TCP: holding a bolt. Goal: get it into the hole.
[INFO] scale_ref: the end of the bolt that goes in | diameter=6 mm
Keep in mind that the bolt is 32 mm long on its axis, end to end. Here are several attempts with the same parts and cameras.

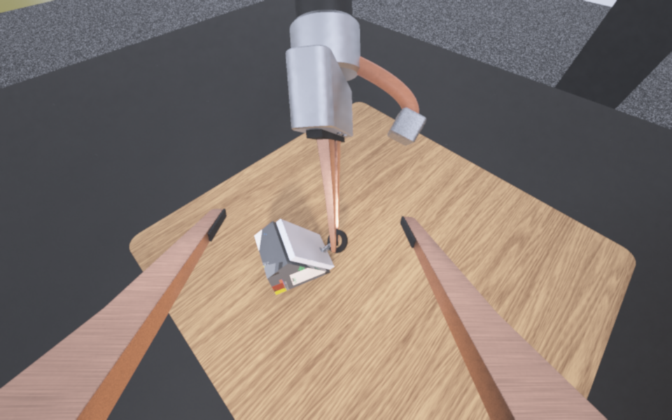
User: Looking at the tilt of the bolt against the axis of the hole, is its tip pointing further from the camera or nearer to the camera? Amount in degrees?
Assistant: Further, 7.7°

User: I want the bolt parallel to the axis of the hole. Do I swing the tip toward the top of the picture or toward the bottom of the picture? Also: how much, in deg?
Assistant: Down, 1.2°
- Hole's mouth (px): [321, 249]
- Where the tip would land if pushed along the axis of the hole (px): [321, 252]
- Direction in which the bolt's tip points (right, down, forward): [-0.74, 0.56, 0.39]
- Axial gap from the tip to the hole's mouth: 2.9 mm

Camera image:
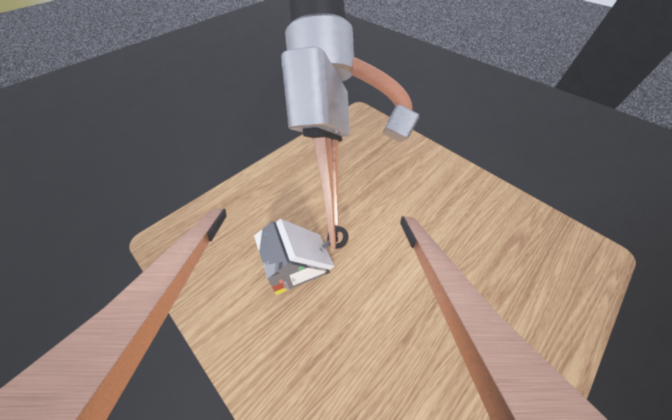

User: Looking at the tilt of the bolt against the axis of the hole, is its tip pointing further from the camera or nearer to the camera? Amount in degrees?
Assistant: Nearer, 4.6°

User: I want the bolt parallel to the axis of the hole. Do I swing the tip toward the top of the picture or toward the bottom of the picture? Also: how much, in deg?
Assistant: Down, 2.8°
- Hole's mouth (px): [321, 249]
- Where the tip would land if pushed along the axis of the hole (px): [320, 248]
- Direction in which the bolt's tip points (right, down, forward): [-0.81, 0.55, 0.19]
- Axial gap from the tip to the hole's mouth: 3.1 mm

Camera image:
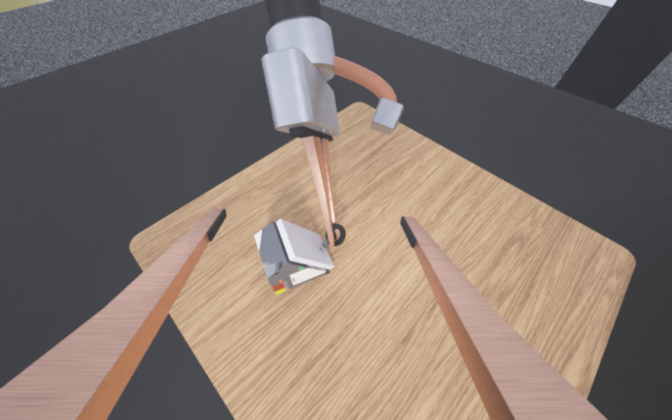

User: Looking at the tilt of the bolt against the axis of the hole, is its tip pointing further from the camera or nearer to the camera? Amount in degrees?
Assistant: Further, 0.5°

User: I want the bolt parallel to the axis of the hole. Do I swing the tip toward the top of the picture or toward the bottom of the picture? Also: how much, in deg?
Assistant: Up, 5.3°
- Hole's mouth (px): [321, 249]
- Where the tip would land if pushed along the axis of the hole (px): [321, 247]
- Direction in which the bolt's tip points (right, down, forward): [-0.71, 0.66, 0.26]
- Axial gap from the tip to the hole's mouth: 2.3 mm

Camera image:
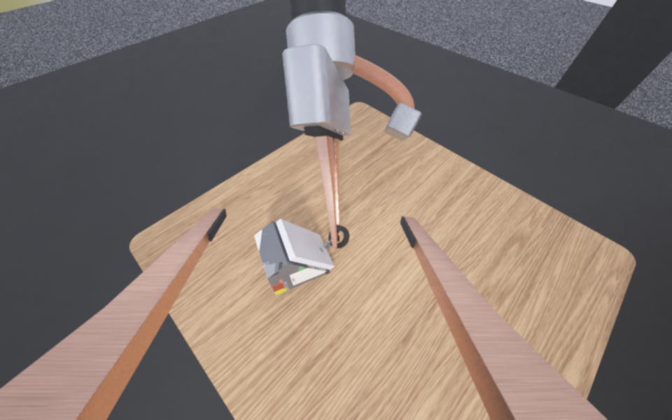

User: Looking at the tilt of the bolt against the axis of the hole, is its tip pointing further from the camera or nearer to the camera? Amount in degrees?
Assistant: 0.0°

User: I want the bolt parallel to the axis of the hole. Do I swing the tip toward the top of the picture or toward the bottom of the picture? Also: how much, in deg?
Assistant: Up, 0.2°
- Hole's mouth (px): [321, 249]
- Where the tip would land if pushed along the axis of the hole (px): [321, 249]
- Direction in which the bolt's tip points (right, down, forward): [-0.76, 0.59, 0.26]
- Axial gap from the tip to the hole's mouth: 4.8 mm
